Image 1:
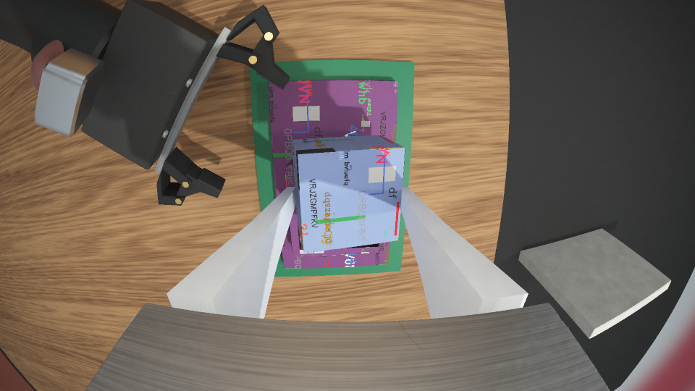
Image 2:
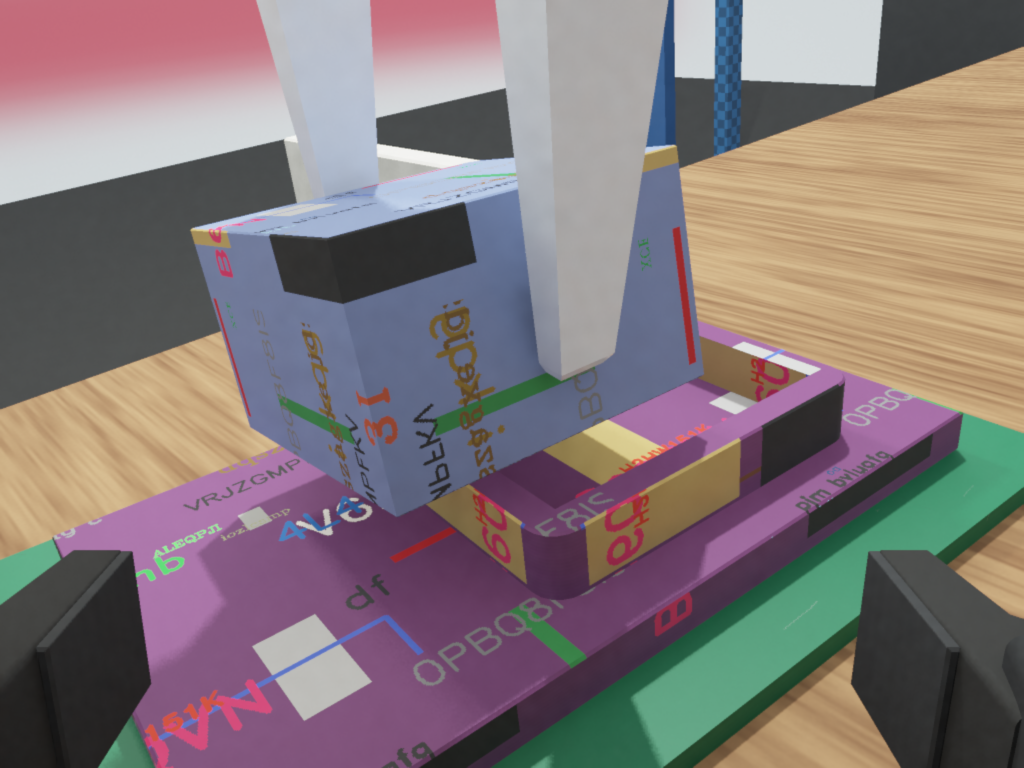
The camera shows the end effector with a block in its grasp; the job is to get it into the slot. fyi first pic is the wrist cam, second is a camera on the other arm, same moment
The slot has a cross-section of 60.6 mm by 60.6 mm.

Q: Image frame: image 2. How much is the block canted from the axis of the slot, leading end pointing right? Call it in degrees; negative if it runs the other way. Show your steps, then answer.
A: Leading end at (464, 403)
30 mm back along its center line: (427, 234)
If it were straight, that would be at (441, 238)
The difference has a component of 15.5 px left
At about 6.17 px/mm, that's 15.5 / 6.17 = 2.5 mm
Its back end leans asin(2.5 / 30) = 5° that way, so its leading end points right
So: 5

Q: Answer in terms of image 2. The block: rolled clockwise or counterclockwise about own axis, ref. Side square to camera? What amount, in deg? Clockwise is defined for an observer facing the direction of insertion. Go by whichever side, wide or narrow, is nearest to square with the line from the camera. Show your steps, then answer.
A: Across its leading end, its midline runs from (311, 465) to (590, 352)
Square to the camera, that would run from (298, 439) to (625, 368)
So it's rolled about 28° counterclockwise
So: Counterclockwise, 28°

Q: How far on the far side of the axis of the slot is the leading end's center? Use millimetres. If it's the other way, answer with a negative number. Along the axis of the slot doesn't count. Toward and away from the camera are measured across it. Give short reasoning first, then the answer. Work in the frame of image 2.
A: Image 2: leading end at (464, 403), slot at (577, 379)
Image 1: leading end at (338, 180), slot at (339, 212)
Let g be the gap along the axis, d the offset away from image 2's camera, and s the offset to the right in image 2
s ≈ -21.2 mm
In image 2 it looks -2.9 mm out along the axis: 0.89 g + 0.45 d + 0.03 s = -2.9
In image 1 it looks 2.6 mm across the axis (right is positive): 0.75 d - 0.66 s = 2.6
Solving: g = 5.1 mm, d = -15.2 mm
So: -15.2

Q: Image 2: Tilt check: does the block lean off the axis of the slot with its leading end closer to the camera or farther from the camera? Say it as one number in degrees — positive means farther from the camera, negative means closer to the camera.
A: -8
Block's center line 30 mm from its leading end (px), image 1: (349, 197)
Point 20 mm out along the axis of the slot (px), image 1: (340, 225)
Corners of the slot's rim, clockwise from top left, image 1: (293, 173), (382, 170), (379, 246), (299, 249)
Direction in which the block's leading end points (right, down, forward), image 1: [-0.25, -0.37, 0.90]
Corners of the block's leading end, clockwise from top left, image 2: (250, 428), (504, 334), (704, 375), (397, 518)
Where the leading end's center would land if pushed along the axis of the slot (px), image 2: (467, 429)
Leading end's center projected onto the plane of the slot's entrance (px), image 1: (338, 177)
